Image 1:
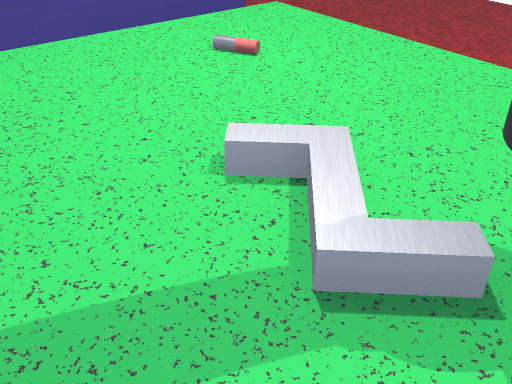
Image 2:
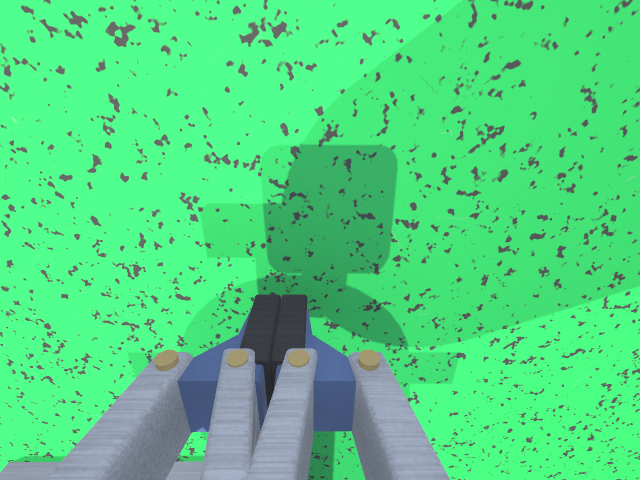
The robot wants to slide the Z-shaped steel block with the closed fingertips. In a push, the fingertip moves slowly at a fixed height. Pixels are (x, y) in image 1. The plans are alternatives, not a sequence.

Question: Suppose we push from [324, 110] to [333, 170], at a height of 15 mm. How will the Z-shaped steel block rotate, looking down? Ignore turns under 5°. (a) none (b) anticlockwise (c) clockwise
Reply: a

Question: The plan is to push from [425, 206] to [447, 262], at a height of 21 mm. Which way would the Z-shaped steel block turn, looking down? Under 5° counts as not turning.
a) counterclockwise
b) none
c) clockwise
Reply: c

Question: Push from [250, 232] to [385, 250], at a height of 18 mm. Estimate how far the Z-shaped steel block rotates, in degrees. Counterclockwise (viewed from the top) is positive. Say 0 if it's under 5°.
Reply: 26

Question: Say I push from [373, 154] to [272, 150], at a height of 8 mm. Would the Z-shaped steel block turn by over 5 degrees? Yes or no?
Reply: Yes

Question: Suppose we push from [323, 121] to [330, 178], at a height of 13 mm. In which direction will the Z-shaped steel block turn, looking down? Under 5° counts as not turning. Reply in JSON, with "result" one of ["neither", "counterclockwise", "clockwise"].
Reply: {"result": "neither"}

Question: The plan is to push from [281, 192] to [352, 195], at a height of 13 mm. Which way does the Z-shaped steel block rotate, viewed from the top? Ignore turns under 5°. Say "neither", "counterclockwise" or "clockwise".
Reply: neither
